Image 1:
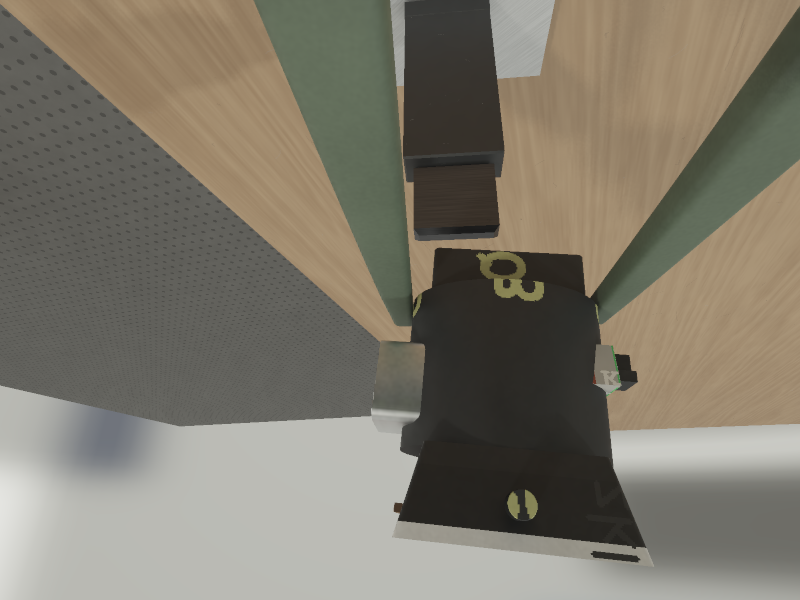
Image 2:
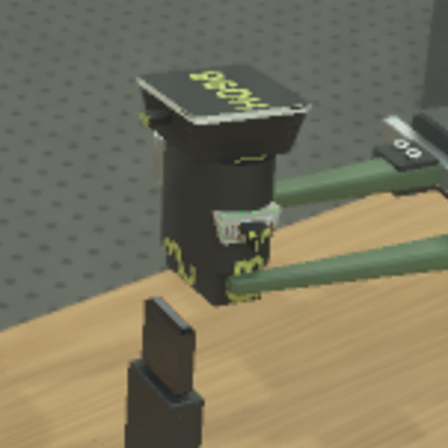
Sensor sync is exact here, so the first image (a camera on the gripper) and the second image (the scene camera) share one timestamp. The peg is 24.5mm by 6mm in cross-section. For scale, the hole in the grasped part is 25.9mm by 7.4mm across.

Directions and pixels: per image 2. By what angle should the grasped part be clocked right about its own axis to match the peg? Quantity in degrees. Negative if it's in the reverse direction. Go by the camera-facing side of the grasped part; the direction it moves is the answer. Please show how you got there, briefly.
Across its leading end, its midline runs from [188, 285] to [236, 277]
Matched to the peg, that would run from [188, 285] to [235, 277]
So it's rolled about 2° left
Answer: 2

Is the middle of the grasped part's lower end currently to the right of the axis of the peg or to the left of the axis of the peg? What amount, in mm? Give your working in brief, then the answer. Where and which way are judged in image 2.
Leading end at [212, 281], peg at [170, 312]
Gap along the axis ≈ 15.3 mm
Pushed straight on, it lands at [209, 323]
Its miss has a component of 39.6 px right
Scale that way ≈ 3.13 px/mm
Offset = 39.6 / 3.13 = 12.7 mm
Answer: right, 12.7 mm

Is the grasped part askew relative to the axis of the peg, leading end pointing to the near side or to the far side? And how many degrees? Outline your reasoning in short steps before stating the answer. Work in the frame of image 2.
If it were straight, the grasped part would be seen about 61° from end-on
It's seen about 66° from end-on
Its rear end leans 66 - 61 = 5° to the far side, so its leading end points to the near side
Answer: near side, 5°

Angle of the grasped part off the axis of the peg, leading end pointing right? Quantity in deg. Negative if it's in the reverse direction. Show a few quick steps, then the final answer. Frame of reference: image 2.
Leading end at [212, 281]
50 mm back along its center line: [220, 131]
If it were straight, that would be at [223, 137]
The difference has a component of 3.0 px left
At about 3.3 px/mm, that's 3.0 / 3.3 = 0.9 mm
Its rear end leans asin(0.9 / 50) = 1° that way, so its leading end points right
Answer: 1

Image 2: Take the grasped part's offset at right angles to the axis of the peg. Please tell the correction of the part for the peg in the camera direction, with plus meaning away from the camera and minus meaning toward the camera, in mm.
+5.7 mm

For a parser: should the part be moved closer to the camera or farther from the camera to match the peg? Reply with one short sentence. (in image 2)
It should be moved farther from the camera.

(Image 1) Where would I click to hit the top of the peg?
[456, 236]

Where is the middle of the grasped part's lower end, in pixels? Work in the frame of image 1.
[503, 268]

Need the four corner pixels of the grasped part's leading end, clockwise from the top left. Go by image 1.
[434, 246], [583, 254], [564, 287], [434, 279]

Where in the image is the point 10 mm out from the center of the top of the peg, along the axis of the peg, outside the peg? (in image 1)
[457, 267]

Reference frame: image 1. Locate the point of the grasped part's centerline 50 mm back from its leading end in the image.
[503, 474]

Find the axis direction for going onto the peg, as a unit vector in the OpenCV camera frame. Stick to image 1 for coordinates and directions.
[0.01, -0.91, 0.42]

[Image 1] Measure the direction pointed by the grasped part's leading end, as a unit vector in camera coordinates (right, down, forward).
[0.10, -0.89, 0.44]

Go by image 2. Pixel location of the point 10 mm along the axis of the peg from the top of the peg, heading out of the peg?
[172, 284]

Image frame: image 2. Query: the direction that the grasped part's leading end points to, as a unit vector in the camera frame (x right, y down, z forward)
[-0.04, 0.92, 0.39]

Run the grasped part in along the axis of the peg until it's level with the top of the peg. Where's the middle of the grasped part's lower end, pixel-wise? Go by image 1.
[498, 218]

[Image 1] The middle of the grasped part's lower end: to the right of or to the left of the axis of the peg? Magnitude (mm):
right, 11.9 mm
